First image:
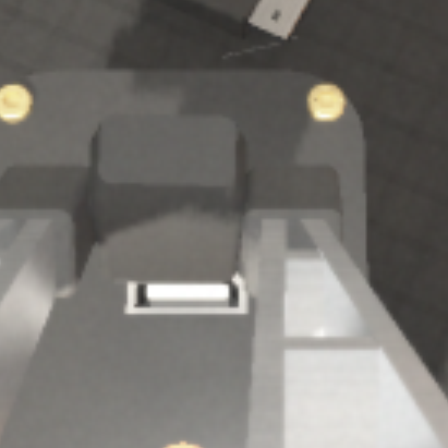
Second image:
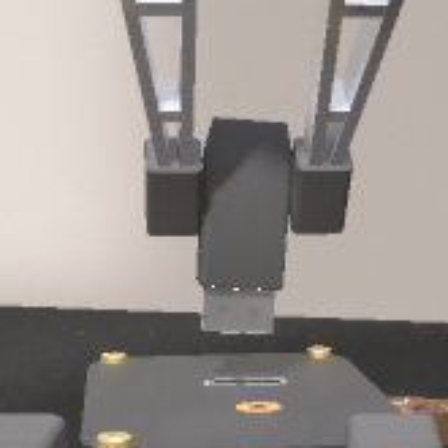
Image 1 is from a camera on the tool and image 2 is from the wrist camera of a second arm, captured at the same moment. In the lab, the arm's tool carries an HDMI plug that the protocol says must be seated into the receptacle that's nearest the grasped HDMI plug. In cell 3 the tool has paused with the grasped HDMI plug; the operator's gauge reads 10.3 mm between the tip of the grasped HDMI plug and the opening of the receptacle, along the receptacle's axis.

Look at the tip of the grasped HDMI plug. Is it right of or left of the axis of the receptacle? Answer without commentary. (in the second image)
Left
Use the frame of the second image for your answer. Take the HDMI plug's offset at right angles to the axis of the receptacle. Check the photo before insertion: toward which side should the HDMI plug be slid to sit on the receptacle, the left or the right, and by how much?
The right, 1.5 mm
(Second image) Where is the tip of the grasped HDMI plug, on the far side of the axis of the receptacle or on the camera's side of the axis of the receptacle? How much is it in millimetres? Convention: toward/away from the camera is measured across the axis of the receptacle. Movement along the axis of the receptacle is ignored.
0.3 mm to the camera's side
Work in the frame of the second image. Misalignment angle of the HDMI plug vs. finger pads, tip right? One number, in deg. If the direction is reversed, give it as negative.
-5
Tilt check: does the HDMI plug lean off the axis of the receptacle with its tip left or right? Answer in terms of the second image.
Left
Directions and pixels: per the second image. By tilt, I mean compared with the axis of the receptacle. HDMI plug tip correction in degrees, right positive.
5
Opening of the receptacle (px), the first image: (187, 289)
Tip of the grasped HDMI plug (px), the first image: (169, 268)
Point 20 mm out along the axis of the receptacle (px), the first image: (175, 244)
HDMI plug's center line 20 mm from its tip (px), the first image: (169, 217)
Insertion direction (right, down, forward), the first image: [0.01, 0.35, 0.94]
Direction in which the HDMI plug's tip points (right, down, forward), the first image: [-0.07, 0.34, 0.94]
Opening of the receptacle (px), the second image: (244, 381)
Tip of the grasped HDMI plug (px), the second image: (236, 331)
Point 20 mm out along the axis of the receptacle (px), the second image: (243, 282)
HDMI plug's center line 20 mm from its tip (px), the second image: (242, 230)
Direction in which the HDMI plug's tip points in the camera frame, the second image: [-0.08, 0.97, 0.23]
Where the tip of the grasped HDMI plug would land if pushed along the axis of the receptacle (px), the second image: (237, 381)
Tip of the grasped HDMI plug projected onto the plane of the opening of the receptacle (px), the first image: (175, 290)
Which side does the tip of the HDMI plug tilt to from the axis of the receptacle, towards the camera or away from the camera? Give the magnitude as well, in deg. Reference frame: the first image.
1° away
